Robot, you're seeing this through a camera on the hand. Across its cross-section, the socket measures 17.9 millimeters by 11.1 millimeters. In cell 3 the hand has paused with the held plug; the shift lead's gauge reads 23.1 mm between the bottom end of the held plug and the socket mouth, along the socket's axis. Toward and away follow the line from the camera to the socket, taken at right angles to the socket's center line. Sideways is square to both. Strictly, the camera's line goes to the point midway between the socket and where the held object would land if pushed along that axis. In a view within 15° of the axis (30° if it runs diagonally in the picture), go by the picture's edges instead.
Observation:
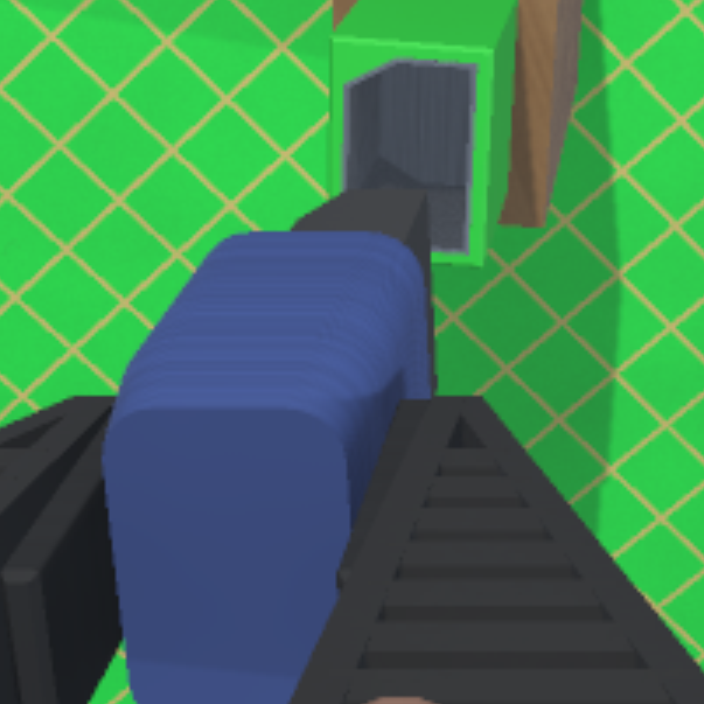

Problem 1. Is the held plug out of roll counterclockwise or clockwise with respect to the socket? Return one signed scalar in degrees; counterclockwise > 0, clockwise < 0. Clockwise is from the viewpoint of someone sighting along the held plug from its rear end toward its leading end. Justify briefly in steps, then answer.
Across its leading end, its midline runs from [302, 289] to [433, 289]
Matched to the socket, that would run from [301, 284] to [433, 294]
So it's rolled about 5° counterclockwise
Answer: 5
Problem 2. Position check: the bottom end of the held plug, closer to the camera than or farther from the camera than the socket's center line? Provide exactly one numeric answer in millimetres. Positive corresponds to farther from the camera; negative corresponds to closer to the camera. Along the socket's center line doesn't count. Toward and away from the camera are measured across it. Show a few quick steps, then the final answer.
Leading end at [367, 289], socket at [407, 155]
Gap along the axis ≈ 23.1 mm
Pushed straight in, it lands at [414, 188]
Its miss has a component of 27.3 px farther from the camera
Scale that way ≈ 10.0 px/mm
Offset = 27.3 / 10.0 = 2.7 mm
Answer: 2.7
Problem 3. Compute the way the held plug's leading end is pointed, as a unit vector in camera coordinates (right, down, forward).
[0.00, -0.30, 0.95]
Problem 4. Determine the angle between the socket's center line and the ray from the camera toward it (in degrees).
22
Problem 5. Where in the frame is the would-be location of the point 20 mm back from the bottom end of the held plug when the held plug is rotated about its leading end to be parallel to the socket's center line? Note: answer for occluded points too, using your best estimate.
[312, 408]
